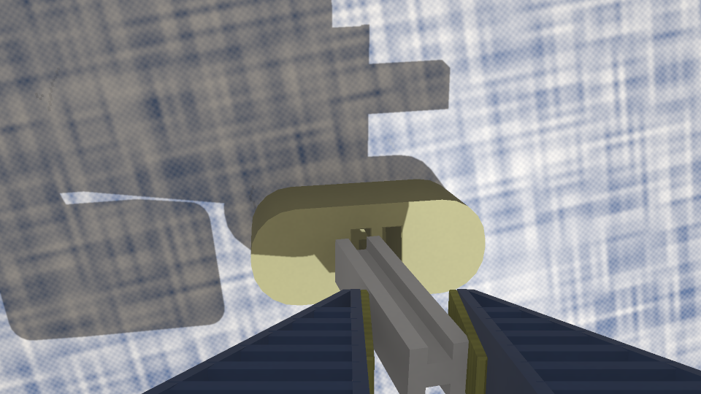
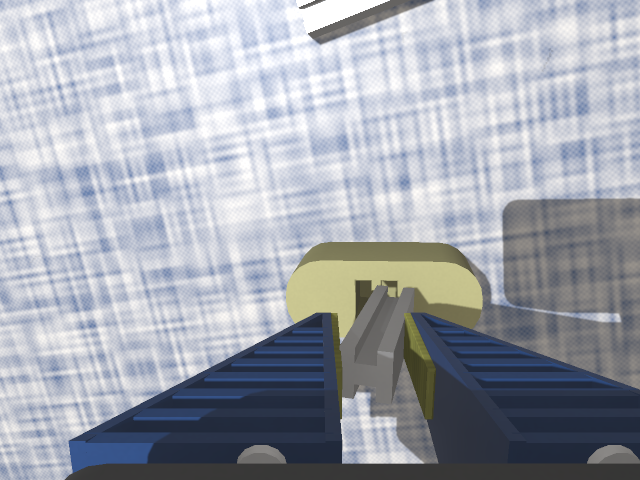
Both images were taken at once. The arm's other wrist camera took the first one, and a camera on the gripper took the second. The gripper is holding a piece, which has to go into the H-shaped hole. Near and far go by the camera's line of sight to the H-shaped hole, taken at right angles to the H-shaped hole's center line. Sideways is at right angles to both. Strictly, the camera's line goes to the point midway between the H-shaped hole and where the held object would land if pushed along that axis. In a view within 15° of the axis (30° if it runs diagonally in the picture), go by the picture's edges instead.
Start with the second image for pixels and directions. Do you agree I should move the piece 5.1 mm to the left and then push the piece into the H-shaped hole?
No. Tilt the piece's rear end 7° to the right and 4° further from the camera, pivoting on its tip. Then make that move, and guide it straight in.
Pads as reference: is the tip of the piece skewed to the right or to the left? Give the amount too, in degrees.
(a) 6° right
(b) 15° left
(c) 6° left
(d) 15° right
d
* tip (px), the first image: [357, 258]
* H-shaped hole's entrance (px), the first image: [377, 252]
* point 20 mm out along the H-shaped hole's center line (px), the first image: [396, 285]
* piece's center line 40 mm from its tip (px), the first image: [425, 354]
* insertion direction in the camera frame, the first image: [-0.14, -0.24, 0.96]
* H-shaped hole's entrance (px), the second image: [376, 300]
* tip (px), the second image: [394, 304]
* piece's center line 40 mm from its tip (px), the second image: [370, 363]
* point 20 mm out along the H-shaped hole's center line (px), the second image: [373, 329]
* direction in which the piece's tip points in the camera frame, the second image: [0.26, -0.16, 0.95]
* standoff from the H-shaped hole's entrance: 3.0 mm
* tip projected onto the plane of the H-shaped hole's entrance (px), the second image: [394, 300]
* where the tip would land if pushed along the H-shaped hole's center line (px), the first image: [355, 254]
